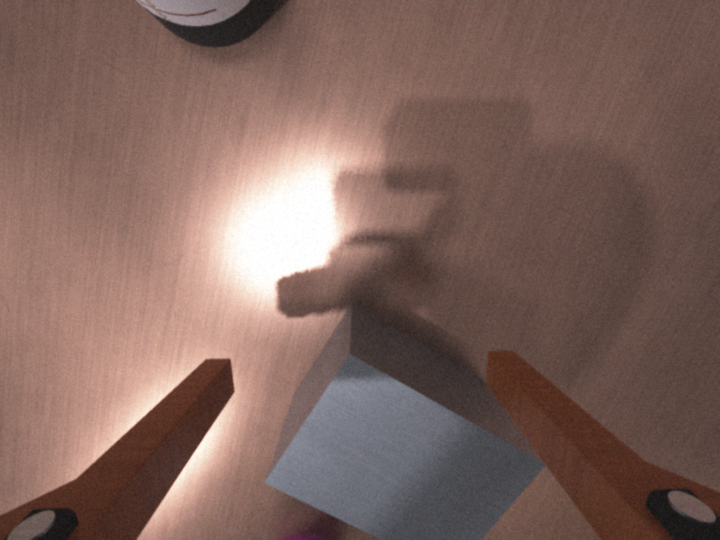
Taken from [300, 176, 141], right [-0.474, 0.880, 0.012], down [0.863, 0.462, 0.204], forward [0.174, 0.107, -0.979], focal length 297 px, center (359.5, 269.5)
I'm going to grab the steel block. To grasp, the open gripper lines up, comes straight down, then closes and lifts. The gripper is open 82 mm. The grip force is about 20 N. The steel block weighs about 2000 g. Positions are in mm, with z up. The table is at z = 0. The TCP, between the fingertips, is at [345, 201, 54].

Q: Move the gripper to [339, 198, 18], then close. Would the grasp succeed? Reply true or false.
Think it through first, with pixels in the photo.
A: Open fingertips: [264, 315] and [451, 310]
Their height above the table: 18 mm
Way in: clear.
The fingers overlap it by 35 mm from their tips.
They meet a corner or a slope.
That's too steep for friction to hold.
Answer: false
